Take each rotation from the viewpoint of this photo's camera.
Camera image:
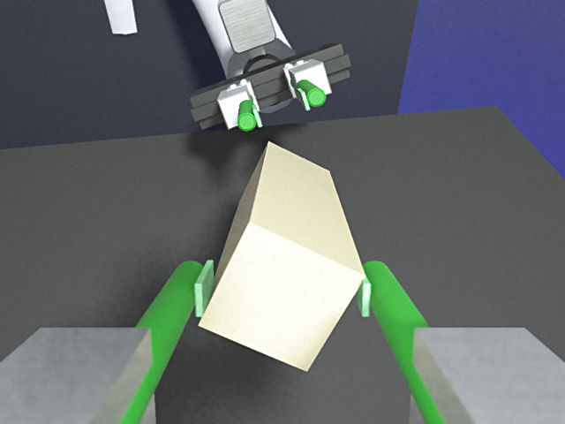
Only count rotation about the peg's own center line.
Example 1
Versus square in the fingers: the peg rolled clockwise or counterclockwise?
Clockwise
